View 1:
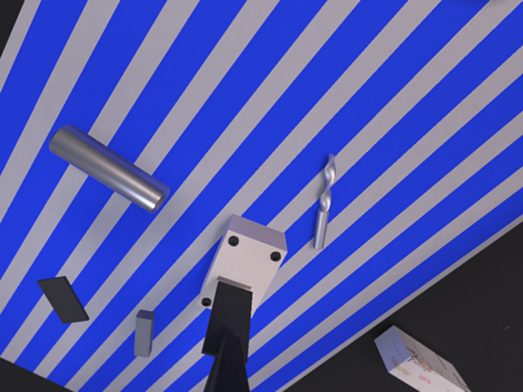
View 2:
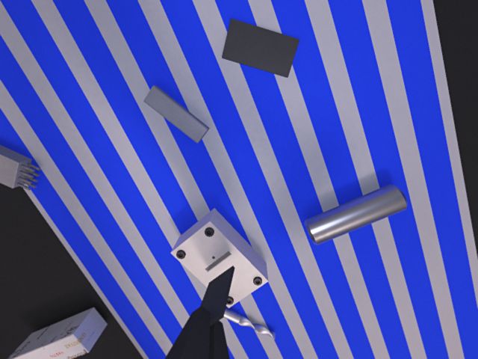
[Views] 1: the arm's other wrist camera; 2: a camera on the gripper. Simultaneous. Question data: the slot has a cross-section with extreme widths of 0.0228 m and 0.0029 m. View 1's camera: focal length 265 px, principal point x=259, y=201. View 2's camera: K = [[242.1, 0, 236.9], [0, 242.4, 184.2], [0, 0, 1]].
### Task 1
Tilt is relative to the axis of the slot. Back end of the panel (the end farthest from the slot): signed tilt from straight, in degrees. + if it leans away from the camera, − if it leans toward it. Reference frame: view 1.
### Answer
6°
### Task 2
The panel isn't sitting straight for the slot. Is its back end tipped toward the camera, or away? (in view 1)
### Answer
Away
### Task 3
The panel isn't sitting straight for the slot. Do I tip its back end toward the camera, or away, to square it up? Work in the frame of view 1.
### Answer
Toward
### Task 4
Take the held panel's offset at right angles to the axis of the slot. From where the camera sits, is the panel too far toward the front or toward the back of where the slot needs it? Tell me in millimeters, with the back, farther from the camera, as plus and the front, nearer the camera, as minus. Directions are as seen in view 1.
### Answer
-5.1 mm
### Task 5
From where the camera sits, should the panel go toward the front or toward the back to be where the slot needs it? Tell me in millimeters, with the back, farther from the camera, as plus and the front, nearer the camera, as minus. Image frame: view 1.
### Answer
+5.1 mm
